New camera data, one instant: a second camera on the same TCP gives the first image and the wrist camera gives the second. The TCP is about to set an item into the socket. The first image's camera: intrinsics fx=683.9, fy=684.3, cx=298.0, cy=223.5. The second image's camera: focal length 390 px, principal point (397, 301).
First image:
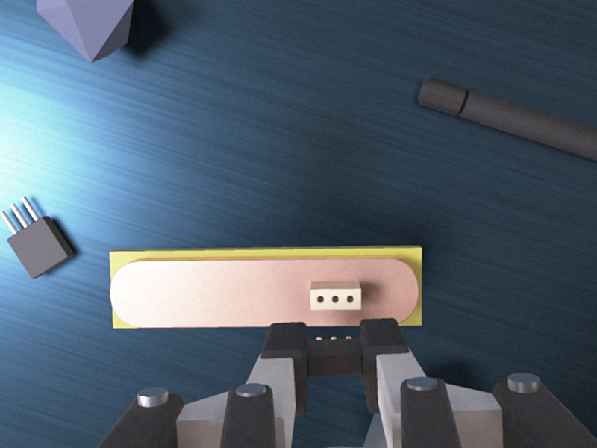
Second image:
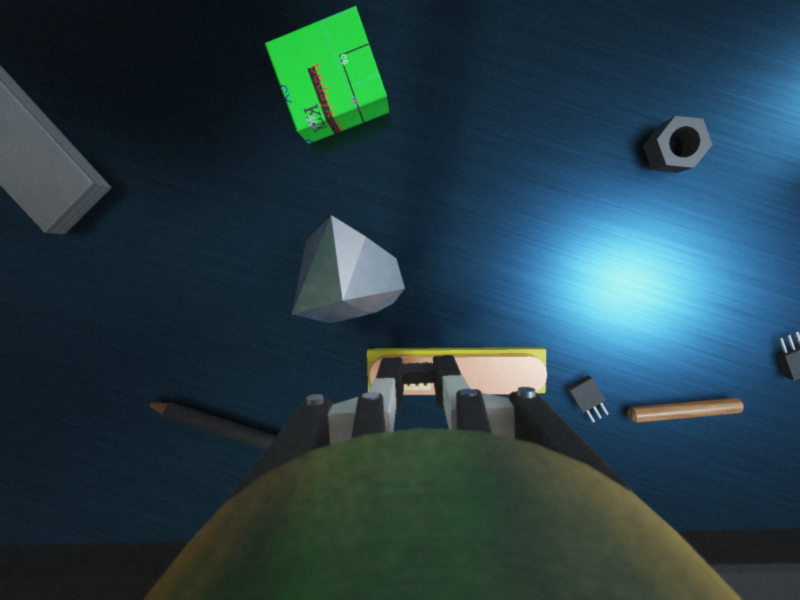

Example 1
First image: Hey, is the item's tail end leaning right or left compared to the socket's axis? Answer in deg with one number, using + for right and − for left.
0
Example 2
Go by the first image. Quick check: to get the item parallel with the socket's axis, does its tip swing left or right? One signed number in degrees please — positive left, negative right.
0
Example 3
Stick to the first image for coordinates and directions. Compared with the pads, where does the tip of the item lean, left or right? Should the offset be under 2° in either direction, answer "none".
none
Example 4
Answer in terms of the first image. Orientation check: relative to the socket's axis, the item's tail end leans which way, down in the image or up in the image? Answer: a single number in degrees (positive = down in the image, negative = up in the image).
0
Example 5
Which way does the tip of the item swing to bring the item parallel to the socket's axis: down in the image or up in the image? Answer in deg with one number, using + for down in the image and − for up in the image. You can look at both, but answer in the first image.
0
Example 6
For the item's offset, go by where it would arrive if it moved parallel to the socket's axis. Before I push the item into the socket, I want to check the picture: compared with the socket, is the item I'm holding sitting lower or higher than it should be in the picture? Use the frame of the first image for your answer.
lower
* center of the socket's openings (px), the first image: (335, 299)
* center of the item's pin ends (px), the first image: (333, 339)
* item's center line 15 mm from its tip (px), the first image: (334, 359)
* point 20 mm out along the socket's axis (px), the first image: (337, 320)
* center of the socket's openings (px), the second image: (416, 384)
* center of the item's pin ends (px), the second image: (417, 363)
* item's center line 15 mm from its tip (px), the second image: (418, 374)
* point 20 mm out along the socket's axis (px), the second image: (417, 401)
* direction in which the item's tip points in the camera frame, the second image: [0.04, -0.11, 0.99]
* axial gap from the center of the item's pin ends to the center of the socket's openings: 1.5 mm
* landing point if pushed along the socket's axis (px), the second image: (417, 362)
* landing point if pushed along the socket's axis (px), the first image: (333, 338)
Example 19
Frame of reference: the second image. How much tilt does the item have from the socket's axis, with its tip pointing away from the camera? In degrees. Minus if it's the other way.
0
